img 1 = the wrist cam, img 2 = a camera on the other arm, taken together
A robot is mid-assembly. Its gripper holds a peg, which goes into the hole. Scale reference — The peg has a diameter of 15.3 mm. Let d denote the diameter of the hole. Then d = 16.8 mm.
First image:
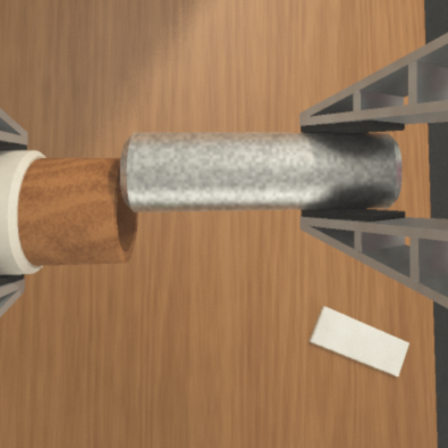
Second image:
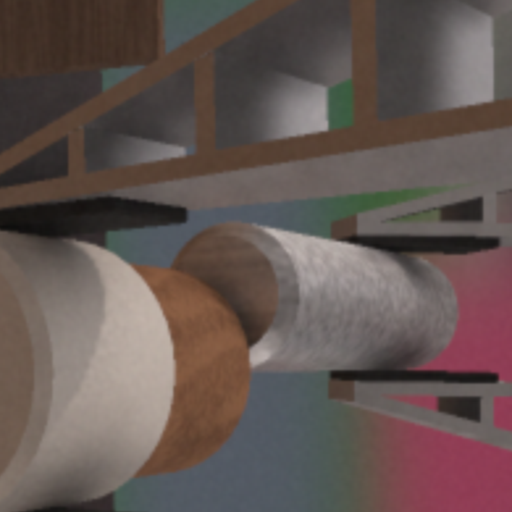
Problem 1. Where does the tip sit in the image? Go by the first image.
[127, 172]
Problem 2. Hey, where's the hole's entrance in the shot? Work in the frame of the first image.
[127, 209]
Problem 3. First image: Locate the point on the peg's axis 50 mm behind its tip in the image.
[383, 170]
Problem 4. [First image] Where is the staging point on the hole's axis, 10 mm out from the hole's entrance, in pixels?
[177, 209]
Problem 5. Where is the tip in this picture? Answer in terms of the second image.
[222, 296]
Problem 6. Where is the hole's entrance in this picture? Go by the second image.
[157, 370]
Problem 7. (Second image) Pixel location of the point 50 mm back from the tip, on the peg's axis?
[398, 312]
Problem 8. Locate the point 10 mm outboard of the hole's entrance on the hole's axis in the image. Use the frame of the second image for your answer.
[203, 369]
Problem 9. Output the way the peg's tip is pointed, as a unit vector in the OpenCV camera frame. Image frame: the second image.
[-0.60, -0.01, -0.80]
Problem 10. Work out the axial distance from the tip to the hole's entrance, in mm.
1.6 mm
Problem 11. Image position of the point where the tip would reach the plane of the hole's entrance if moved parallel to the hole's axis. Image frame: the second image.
[215, 295]
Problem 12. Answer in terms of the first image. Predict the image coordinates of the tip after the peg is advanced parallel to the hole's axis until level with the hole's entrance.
[119, 172]
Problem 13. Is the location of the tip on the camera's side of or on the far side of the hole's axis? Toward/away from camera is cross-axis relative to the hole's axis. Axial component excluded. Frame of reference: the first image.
camera's side
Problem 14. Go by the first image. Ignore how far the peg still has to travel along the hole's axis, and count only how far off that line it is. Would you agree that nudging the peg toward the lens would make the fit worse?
Yes
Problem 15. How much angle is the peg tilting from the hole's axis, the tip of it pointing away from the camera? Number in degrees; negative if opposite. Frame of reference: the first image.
0
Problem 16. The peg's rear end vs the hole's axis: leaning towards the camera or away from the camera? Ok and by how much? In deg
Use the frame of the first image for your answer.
0°
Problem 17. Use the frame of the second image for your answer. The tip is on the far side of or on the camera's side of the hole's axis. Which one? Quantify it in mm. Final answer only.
camera's side, 6.4 mm
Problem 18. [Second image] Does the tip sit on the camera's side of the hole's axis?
yes
